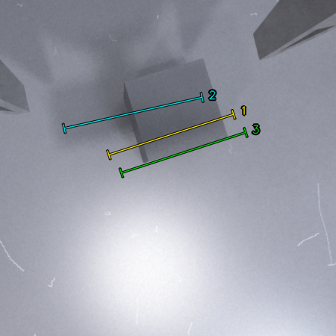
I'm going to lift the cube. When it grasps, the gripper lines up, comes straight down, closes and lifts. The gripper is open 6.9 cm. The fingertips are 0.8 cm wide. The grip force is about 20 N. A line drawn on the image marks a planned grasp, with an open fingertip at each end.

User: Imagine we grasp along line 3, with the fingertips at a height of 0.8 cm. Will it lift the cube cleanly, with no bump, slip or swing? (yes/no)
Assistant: yes
